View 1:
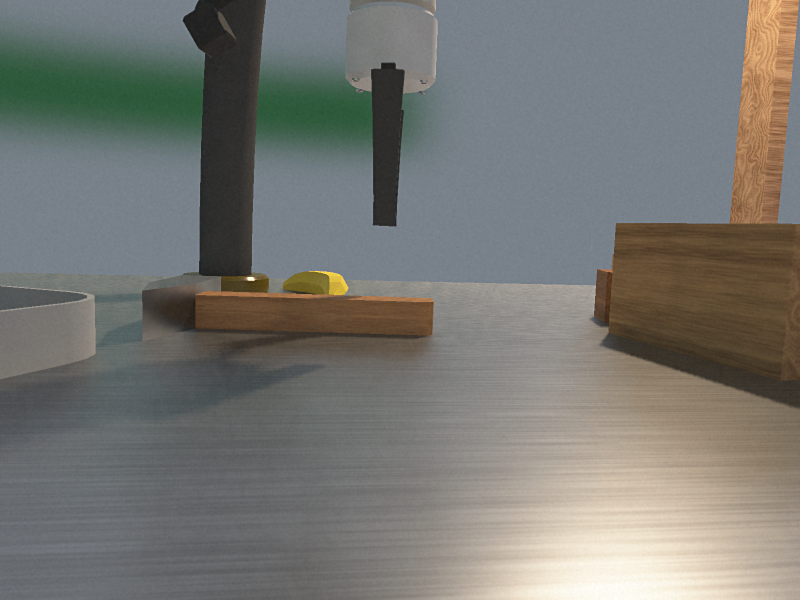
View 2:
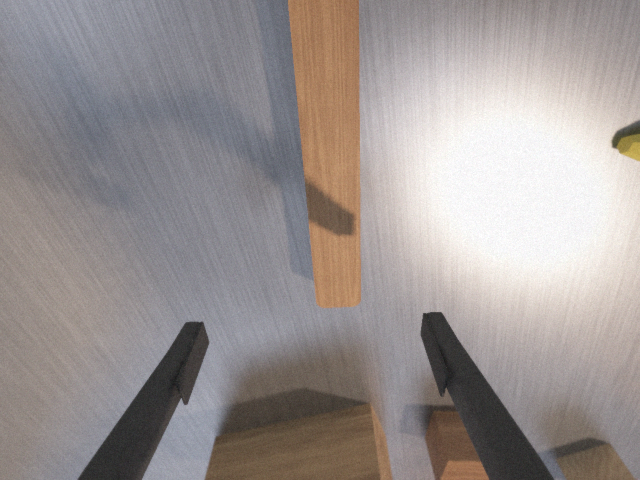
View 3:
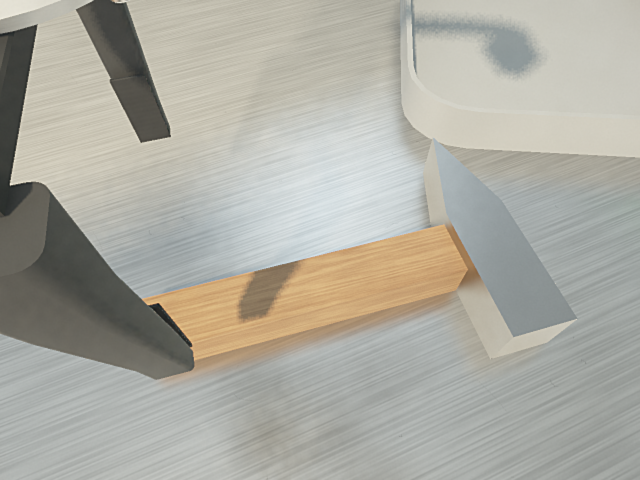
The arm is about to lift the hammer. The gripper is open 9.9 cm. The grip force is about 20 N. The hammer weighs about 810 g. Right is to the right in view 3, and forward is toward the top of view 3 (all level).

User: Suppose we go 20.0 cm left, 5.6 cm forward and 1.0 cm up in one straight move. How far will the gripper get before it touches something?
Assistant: All the way
